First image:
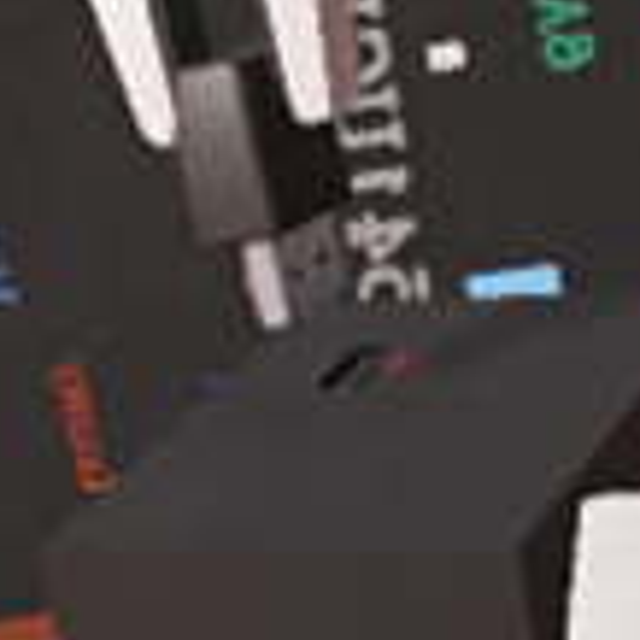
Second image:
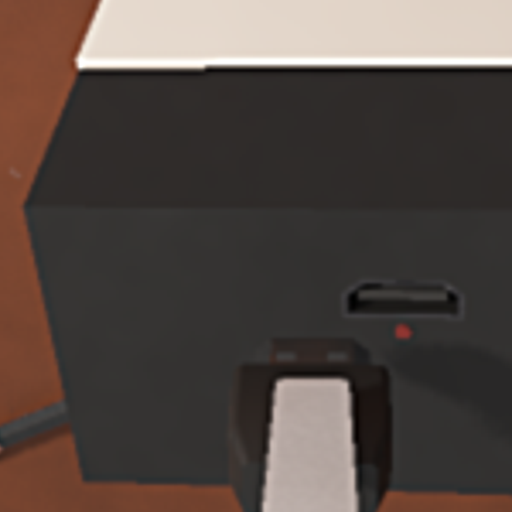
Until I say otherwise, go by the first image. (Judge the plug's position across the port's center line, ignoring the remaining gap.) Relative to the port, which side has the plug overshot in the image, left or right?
Left

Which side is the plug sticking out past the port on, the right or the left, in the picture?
left

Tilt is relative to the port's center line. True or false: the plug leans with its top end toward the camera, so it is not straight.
False

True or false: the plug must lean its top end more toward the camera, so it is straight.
True

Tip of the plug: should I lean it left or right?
Left.

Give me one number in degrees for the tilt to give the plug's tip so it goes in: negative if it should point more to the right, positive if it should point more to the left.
+3°

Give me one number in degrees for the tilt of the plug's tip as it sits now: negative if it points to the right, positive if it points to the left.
-3°

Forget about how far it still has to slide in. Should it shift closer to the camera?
No

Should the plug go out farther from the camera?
Yes

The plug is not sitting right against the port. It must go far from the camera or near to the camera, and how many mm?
Far from the camera, by 9.7 mm.
